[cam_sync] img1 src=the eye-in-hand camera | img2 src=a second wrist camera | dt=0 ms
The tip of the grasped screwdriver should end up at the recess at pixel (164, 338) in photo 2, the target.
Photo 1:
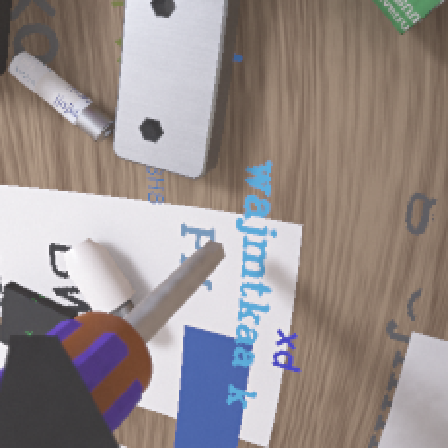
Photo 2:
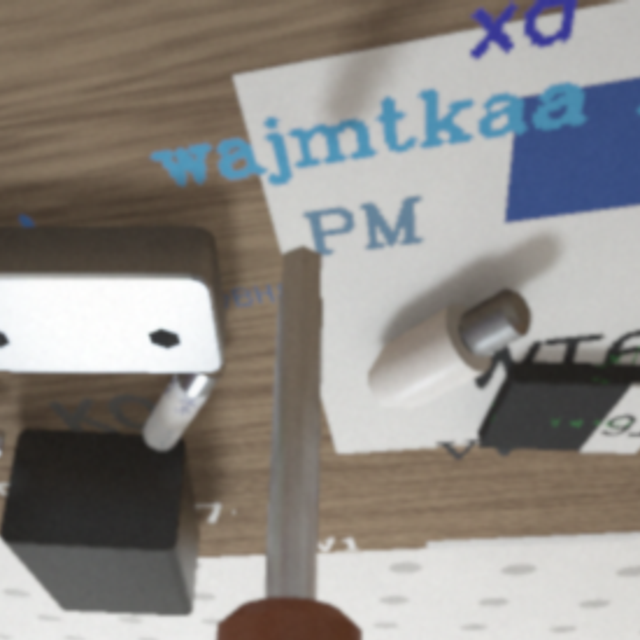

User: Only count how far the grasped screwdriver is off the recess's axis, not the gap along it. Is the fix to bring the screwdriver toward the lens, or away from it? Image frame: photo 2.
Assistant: Away from the lens, 33.2 mm.
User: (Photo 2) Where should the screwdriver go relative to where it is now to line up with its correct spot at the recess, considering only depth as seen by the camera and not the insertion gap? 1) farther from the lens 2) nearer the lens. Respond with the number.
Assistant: 1
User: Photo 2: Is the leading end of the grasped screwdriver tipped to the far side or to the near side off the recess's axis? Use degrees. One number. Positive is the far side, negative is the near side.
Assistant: 0
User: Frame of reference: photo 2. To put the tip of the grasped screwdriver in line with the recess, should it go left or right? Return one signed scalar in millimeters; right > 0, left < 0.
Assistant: -27.2
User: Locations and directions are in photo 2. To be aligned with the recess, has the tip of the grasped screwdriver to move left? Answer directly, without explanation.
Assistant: yes
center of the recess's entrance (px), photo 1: (151, 130)
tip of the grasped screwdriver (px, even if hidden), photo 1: (214, 251)
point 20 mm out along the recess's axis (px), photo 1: (123, 140)
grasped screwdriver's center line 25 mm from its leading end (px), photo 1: (186, 279)
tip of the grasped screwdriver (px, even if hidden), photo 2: (302, 259)
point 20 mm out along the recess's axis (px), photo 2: (156, 414)
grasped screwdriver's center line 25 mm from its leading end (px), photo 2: (298, 371)
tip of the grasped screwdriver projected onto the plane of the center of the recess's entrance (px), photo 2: (302, 244)
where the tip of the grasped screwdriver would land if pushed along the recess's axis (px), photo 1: (217, 247)
